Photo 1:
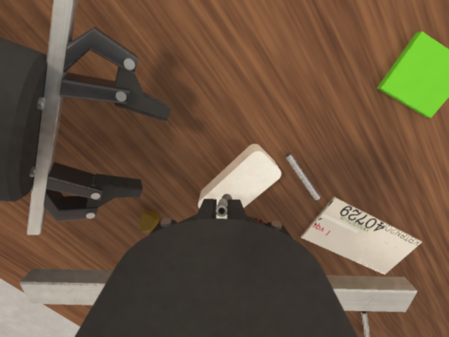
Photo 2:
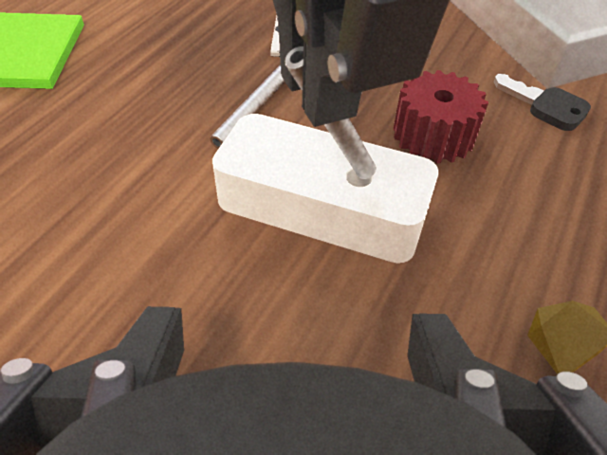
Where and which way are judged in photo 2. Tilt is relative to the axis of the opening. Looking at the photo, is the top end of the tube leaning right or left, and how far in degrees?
Left, 23°

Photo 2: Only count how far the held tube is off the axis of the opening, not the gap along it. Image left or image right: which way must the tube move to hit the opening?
Image left

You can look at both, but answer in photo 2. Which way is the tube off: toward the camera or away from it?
Toward the camera, 3 mm.

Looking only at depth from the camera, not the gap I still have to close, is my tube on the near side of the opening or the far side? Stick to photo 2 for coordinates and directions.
It's on the near side.

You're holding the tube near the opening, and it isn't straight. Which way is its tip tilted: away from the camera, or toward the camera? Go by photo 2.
away
